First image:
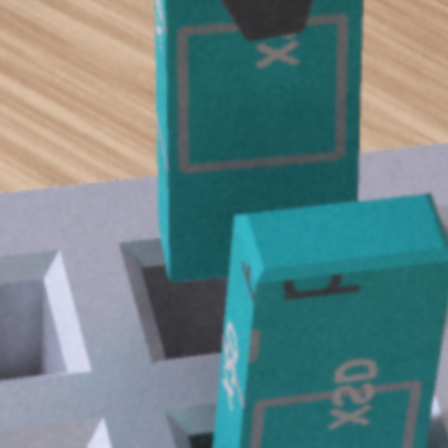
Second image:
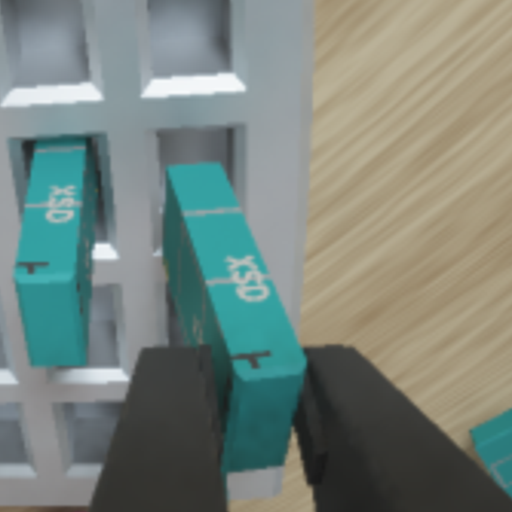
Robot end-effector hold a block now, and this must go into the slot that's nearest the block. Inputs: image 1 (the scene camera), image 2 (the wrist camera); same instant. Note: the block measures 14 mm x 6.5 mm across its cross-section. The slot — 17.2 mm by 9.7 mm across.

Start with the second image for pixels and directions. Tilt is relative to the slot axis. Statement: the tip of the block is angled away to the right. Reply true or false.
false

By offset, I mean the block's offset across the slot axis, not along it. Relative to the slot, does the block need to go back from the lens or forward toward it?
Back from the lens, 1.4 mm.

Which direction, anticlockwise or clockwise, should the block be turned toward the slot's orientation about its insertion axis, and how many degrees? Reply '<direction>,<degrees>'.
anticlockwise,5

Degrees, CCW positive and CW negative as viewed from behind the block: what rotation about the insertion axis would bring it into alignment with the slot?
5°

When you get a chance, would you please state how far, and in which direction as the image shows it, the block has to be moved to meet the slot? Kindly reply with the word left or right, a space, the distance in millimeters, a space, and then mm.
right 1.3 mm

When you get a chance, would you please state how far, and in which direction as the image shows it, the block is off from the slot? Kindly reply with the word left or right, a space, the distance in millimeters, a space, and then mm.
left 1.3 mm
